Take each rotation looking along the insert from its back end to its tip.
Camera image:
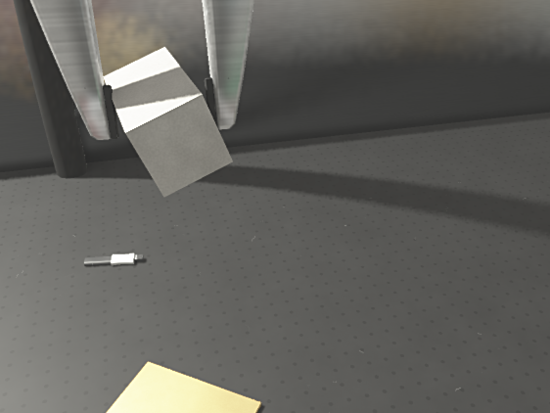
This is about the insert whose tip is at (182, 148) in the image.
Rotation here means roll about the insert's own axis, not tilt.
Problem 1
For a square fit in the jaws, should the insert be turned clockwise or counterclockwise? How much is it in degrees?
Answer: Counterclockwise, 19°
